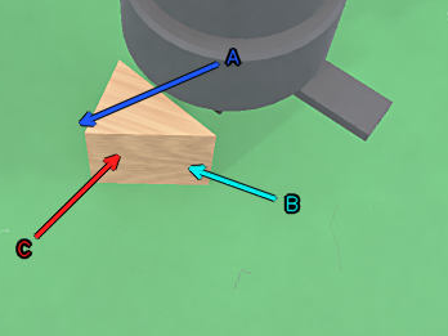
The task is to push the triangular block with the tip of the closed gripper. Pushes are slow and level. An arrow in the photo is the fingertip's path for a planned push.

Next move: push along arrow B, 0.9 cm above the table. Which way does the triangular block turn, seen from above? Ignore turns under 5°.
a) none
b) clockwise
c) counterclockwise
a
